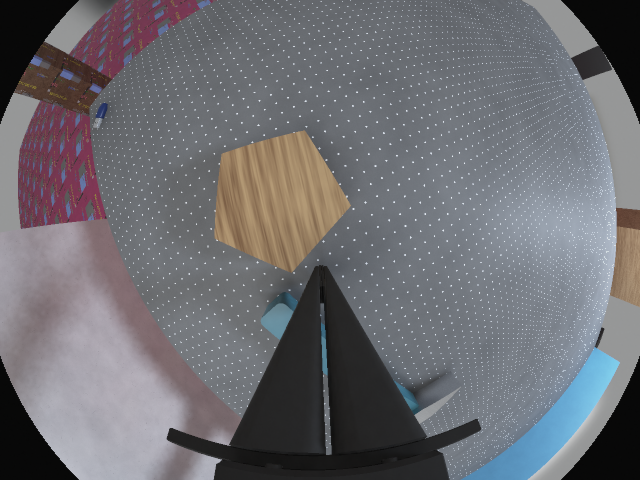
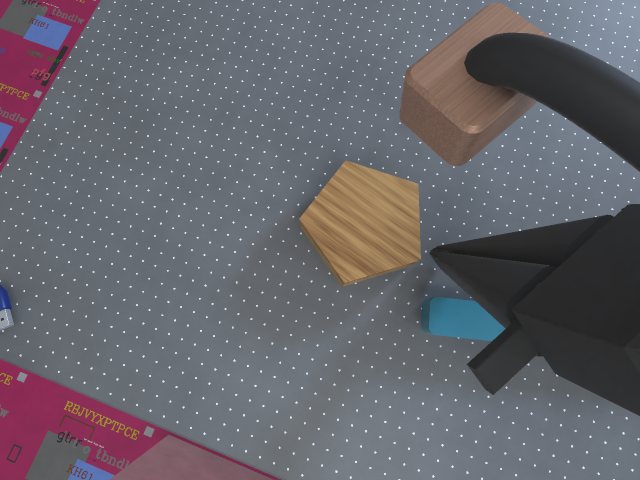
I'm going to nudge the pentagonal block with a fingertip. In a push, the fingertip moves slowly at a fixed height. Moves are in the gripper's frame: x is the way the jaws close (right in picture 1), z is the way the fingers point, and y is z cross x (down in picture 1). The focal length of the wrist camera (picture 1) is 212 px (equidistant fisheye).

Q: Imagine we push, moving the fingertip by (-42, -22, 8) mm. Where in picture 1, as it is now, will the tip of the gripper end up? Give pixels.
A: (260, 239)

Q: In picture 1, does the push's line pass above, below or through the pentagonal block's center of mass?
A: Below it

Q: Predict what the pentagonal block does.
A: It slides, and turns clockwise by about 30° (seen from above).
